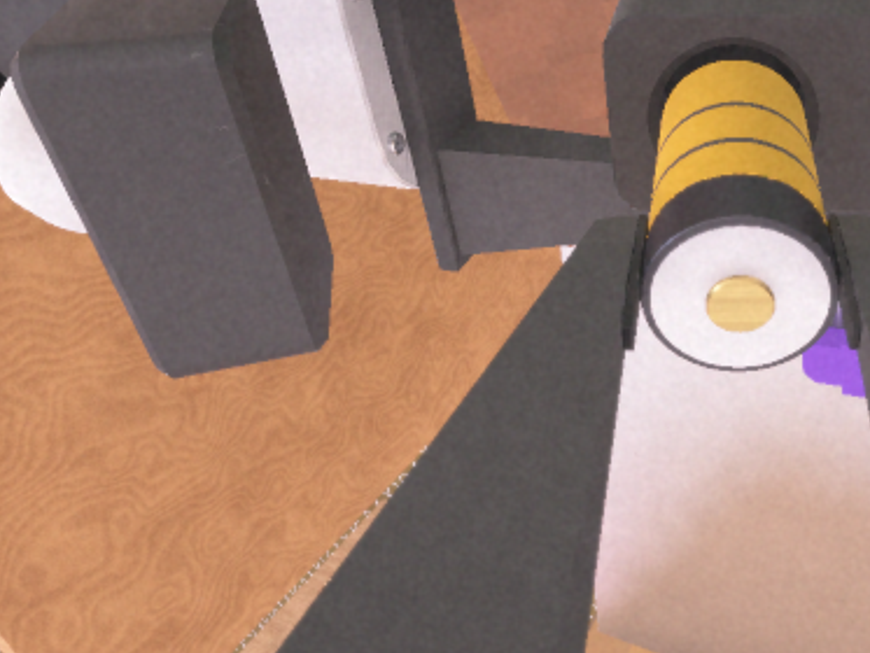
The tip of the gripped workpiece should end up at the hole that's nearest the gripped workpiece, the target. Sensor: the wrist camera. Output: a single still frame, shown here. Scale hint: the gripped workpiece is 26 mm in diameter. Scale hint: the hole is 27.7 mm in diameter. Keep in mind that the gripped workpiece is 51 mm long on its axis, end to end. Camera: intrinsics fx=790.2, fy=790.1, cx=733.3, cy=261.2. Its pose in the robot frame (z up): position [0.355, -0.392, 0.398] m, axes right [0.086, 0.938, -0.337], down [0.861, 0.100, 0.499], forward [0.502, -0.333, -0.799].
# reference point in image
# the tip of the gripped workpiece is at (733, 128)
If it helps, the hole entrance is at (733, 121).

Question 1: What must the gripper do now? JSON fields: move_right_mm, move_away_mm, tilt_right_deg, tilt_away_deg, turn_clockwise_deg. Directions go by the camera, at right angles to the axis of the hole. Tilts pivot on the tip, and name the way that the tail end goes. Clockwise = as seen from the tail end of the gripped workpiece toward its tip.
{"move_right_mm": 0.0, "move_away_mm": 0.0, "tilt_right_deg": 0, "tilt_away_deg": -2, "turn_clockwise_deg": 0}

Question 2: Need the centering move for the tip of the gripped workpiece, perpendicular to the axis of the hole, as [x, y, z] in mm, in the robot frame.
[0.0, 0.0, 0.0]

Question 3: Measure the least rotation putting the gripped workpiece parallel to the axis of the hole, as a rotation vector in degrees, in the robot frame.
[0, -2, 1]

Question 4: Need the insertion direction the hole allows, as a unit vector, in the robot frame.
[-0.07, -0.34, -0.94]

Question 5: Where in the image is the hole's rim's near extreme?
(731, 48)

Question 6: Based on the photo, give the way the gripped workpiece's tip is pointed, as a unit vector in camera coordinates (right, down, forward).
[-0.02, -0.59, 0.81]

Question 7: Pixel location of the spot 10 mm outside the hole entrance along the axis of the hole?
(734, 145)

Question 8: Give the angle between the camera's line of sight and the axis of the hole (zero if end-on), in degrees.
24

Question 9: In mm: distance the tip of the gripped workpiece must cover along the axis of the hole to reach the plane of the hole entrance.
2.6 mm

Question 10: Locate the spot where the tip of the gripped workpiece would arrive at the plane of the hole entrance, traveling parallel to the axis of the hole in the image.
(733, 122)
